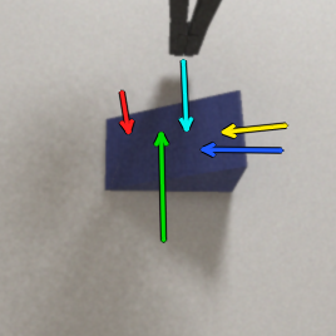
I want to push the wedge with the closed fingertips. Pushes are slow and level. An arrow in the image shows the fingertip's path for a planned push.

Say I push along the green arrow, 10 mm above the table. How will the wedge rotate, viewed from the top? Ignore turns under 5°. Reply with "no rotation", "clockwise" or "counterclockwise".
clockwise
